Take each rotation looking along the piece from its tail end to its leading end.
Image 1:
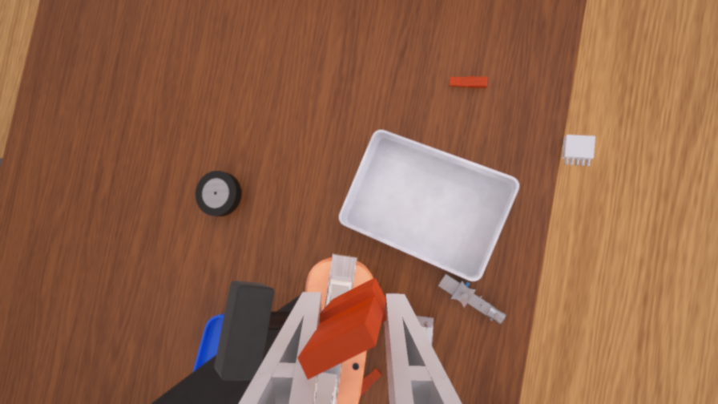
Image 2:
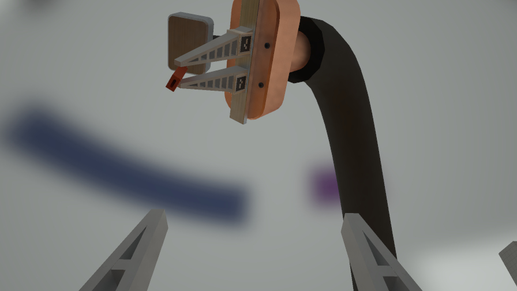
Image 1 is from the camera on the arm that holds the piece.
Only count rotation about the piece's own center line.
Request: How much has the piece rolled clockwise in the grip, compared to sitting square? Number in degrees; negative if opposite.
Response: -28

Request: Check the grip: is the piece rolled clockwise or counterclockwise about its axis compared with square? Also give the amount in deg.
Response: 28 degrees counterclockwise
